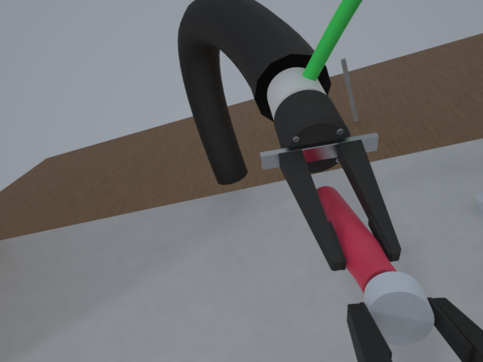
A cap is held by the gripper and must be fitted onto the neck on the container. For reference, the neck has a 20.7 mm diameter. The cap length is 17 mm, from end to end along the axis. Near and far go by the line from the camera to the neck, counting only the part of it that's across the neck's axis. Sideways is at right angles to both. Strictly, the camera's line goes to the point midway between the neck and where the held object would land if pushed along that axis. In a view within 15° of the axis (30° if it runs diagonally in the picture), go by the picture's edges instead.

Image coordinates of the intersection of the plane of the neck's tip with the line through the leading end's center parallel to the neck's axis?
[382, 280]

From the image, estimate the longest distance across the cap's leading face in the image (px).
61

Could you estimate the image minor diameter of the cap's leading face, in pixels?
49

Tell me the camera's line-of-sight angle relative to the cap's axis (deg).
33

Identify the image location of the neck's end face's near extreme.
[373, 272]

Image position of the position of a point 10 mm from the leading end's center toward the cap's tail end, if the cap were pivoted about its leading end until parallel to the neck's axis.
[403, 310]

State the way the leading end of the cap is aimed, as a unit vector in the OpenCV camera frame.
[0.22, -0.28, 0.93]

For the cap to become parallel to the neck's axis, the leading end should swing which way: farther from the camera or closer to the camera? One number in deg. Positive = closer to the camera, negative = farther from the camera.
10

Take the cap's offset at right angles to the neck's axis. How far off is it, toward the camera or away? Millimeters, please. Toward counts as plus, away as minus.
+3.3 mm

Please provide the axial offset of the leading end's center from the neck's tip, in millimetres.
13.3

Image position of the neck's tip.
[382, 286]

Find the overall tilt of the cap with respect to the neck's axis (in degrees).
15

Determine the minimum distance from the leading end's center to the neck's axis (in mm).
3.7
